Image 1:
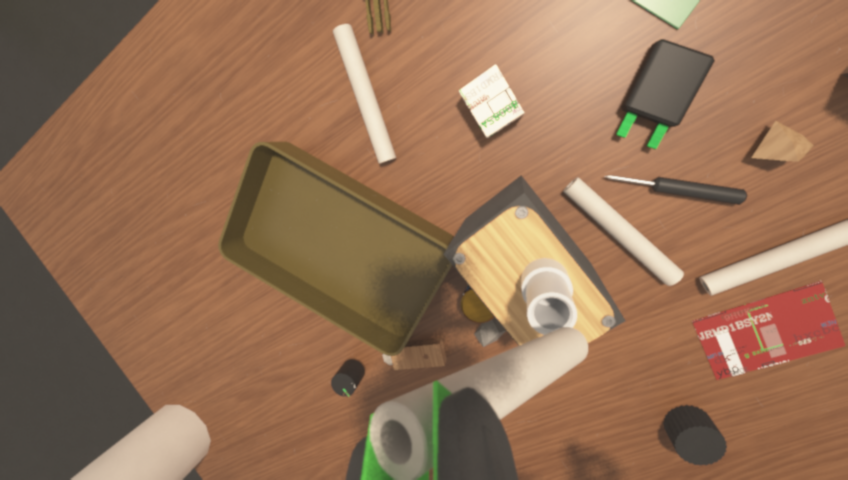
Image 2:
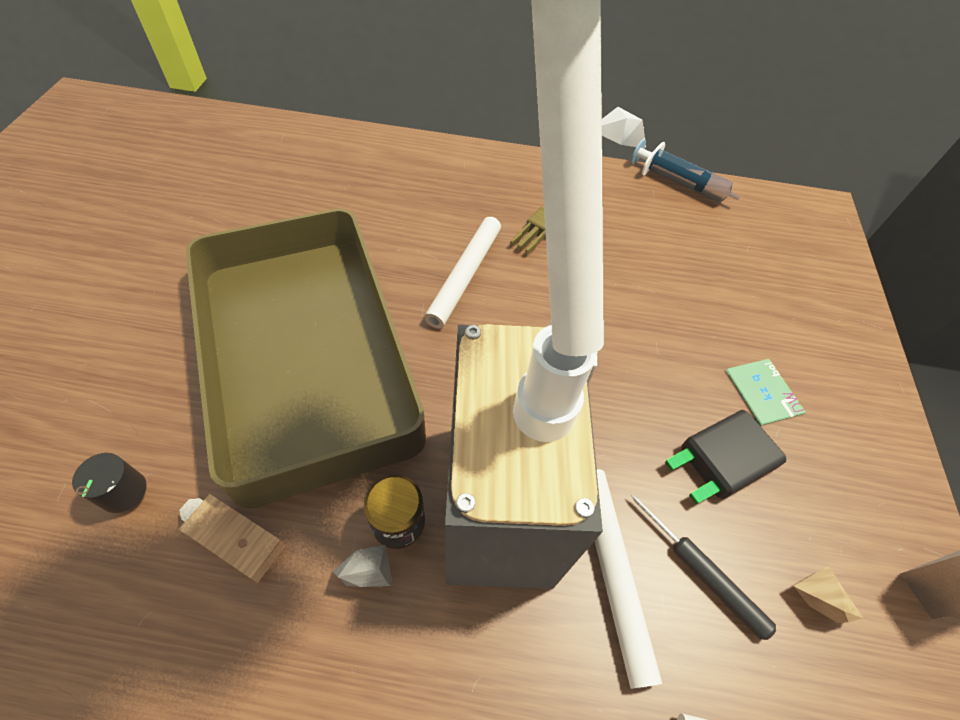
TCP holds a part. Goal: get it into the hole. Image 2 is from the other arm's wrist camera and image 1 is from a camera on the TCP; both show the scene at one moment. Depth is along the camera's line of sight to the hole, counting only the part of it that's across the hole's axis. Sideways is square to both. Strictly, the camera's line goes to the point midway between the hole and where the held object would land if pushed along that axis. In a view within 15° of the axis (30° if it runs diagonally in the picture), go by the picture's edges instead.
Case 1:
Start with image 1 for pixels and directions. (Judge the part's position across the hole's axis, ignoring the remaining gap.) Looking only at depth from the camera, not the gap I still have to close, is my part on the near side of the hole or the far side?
It's on the far side.
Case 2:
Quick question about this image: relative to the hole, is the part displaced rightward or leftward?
It's displaced rightward.
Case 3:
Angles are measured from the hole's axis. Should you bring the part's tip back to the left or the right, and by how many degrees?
The left, 20°
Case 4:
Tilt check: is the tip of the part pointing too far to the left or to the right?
right
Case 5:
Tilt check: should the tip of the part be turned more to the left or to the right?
left
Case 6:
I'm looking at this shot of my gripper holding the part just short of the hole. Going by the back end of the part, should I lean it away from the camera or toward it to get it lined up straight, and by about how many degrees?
Away from the camera, 21°
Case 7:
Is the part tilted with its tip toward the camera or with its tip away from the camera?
It's tilted 21° with its tip away from the camera.
